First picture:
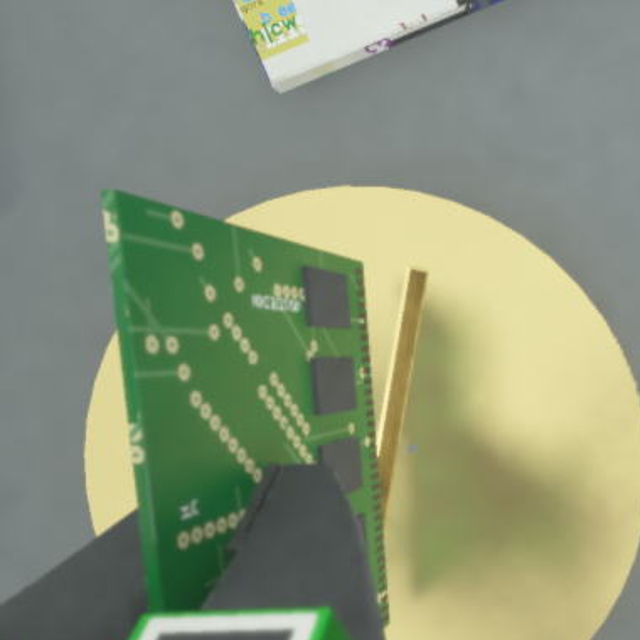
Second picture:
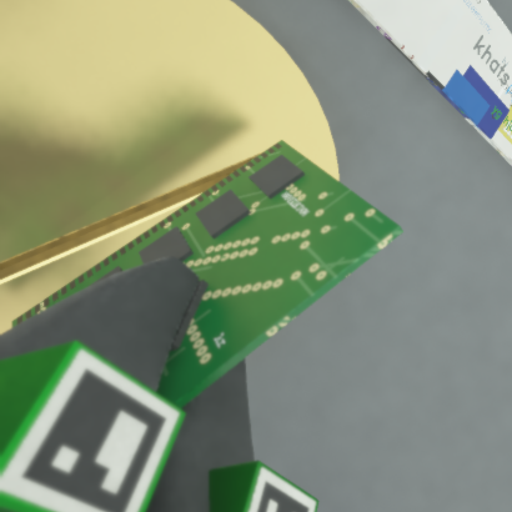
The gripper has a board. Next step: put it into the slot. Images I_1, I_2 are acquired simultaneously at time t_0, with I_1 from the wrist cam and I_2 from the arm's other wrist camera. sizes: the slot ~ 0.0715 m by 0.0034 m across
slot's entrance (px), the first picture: (387, 443)
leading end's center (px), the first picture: (373, 447)
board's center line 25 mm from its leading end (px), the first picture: (309, 469)
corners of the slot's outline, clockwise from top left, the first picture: (409, 268), (425, 271), (367, 613), (351, 610)
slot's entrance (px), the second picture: (148, 209)
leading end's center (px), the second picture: (159, 225)
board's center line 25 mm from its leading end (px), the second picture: (182, 269)
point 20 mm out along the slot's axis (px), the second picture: (169, 237)
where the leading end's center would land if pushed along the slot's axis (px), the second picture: (150, 212)
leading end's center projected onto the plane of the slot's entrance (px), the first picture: (391, 444)
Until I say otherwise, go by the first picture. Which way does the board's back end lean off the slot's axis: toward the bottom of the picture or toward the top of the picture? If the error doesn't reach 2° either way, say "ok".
down
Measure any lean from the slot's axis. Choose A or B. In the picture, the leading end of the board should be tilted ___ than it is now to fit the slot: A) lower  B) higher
A
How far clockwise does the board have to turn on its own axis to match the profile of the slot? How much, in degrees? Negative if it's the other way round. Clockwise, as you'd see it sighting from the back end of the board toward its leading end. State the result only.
13
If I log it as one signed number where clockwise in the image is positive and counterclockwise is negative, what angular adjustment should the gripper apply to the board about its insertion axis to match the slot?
13°
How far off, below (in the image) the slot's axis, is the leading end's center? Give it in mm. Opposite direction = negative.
0
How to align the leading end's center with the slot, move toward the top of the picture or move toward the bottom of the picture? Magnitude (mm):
0 mm
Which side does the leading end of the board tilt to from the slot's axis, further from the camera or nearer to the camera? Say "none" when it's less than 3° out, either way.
none
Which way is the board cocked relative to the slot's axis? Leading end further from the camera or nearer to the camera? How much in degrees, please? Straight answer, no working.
nearer, 1°
